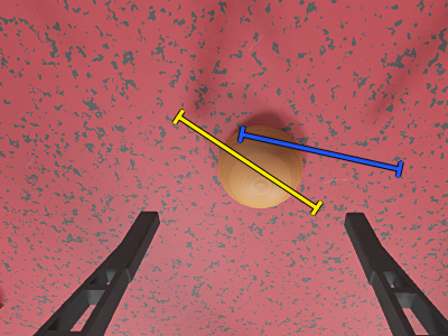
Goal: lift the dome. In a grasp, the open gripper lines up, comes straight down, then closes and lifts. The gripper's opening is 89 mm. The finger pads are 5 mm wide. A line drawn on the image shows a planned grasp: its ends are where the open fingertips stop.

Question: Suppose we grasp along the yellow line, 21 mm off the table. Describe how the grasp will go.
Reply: It slips out of the fingers as they lift.
